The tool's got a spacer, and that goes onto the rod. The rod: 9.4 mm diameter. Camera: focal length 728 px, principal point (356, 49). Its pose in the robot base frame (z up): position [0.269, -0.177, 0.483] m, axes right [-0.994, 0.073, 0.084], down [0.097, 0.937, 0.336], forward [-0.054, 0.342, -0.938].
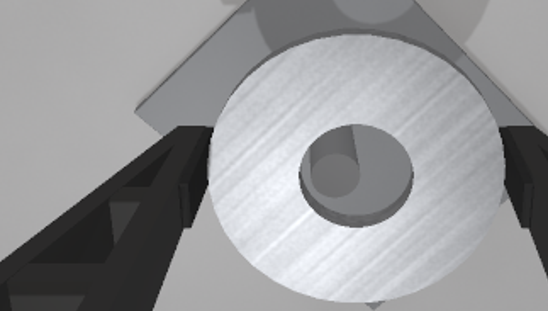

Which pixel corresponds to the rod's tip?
(335, 176)
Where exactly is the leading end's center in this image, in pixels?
(356, 166)
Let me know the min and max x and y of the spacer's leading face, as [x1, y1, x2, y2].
[212, 28, 500, 287]
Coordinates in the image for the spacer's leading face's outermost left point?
(214, 181)
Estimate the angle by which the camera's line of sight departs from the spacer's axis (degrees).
27
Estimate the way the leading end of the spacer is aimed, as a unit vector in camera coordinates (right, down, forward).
[0.00, -0.31, 0.95]
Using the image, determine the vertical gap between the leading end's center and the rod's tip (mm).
9.6
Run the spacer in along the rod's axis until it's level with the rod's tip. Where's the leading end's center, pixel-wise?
(352, 141)
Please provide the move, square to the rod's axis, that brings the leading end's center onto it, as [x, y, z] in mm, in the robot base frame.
[3.7, 7.0, 0.0]
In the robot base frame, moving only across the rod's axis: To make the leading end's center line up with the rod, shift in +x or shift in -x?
+x
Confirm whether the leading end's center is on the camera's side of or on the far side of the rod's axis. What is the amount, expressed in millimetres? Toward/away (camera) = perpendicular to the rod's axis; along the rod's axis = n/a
6.8 mm to the camera's side
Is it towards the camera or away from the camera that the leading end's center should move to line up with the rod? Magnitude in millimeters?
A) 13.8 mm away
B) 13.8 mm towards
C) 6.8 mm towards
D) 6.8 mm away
D
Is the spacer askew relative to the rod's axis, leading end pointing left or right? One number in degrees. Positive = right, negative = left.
5
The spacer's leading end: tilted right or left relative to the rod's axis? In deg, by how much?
5 degrees right
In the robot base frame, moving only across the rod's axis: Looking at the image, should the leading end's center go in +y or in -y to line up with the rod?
+y
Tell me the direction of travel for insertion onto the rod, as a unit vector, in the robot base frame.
[0.00, 0.00, -1.00]
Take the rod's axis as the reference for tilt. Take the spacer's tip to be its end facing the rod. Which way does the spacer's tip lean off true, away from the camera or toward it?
Away
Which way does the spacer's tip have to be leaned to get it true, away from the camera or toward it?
Toward
